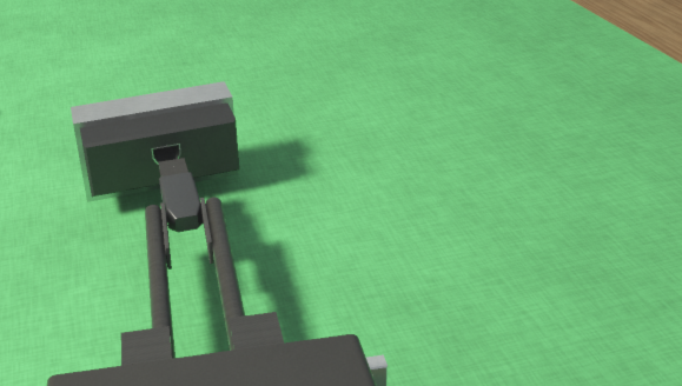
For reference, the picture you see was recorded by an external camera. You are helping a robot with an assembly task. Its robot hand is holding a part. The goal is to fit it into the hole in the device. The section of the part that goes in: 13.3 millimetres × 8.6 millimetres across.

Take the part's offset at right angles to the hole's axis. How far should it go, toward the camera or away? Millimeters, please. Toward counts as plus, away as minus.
+3.8 mm

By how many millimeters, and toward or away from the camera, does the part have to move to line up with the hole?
3.8 mm toward the camera.

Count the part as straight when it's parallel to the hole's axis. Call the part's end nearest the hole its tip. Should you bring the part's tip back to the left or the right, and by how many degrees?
The left, 2°

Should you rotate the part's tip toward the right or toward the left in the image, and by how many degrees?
Toward the left, 2°
